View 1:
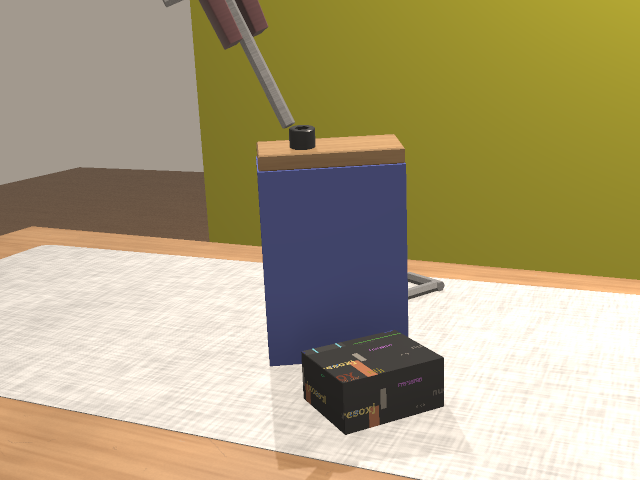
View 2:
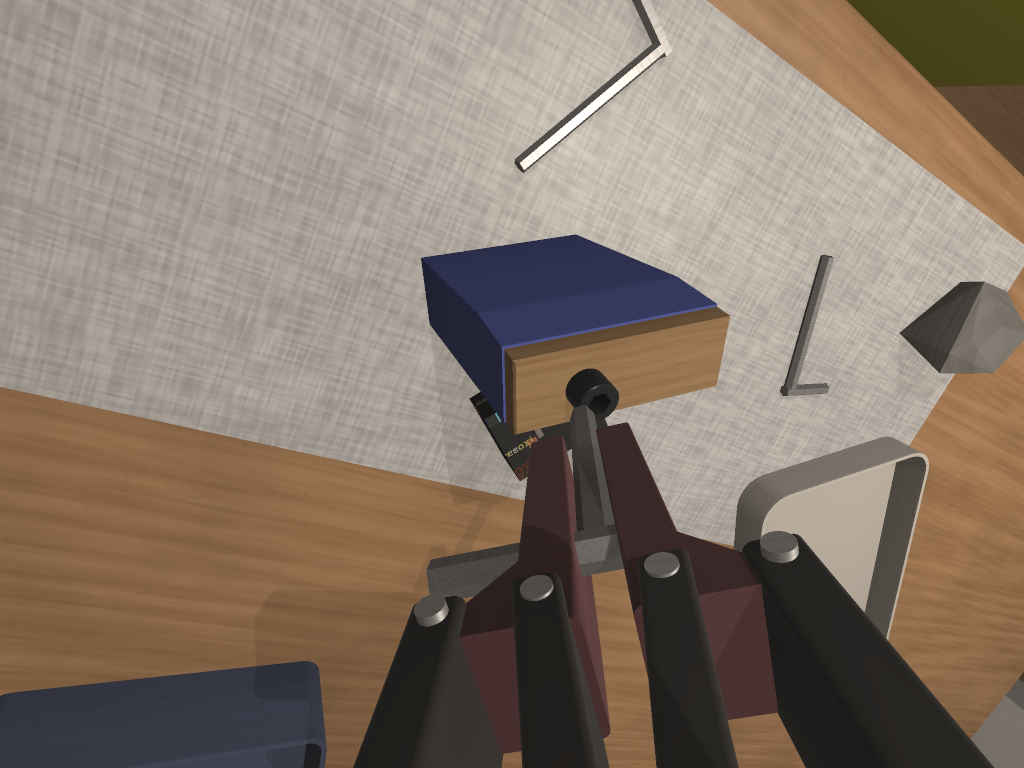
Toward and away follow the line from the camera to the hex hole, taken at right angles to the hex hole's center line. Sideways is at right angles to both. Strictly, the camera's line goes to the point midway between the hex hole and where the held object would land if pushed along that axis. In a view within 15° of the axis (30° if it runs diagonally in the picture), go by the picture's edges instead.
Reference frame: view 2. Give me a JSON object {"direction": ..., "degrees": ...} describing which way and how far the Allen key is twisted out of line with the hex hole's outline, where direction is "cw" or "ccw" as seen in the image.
{"direction": "ccw", "degrees": 10.0}
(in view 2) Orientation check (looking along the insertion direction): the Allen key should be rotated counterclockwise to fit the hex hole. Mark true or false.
False
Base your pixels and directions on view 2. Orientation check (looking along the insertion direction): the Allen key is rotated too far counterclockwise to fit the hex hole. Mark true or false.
True
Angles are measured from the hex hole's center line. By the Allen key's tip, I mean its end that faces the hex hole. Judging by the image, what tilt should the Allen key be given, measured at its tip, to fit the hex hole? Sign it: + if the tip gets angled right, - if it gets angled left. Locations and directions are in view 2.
-7.3°
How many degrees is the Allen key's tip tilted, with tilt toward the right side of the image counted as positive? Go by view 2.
7.3°
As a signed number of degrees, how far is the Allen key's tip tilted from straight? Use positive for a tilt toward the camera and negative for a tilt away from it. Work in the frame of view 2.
-30.9°
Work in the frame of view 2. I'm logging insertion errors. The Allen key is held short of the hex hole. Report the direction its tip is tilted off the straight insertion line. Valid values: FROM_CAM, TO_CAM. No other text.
FROM_CAM
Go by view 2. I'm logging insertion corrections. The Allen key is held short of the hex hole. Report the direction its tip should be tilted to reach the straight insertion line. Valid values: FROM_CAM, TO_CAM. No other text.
TO_CAM
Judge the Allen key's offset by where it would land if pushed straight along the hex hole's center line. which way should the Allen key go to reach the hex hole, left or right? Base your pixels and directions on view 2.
right
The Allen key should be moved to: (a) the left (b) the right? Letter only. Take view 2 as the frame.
b
